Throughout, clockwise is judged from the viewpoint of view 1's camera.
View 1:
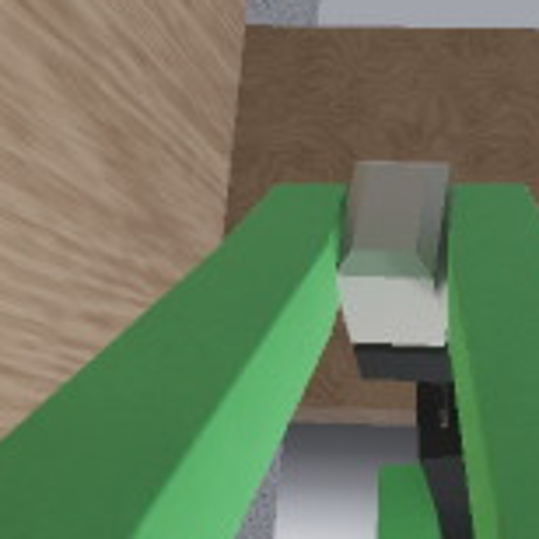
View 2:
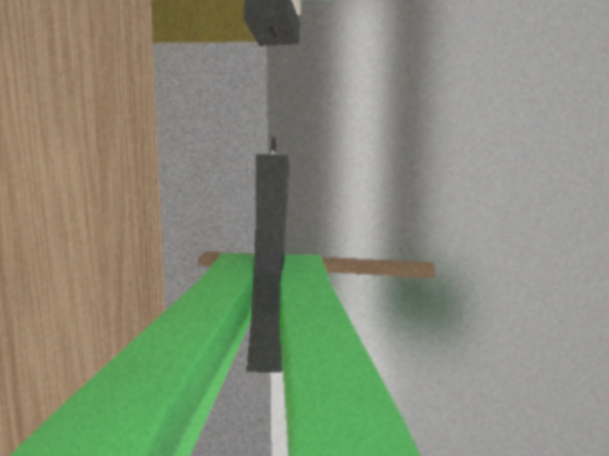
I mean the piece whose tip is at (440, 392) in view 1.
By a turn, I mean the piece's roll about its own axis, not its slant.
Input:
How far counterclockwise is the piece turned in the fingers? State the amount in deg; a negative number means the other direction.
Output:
0.0
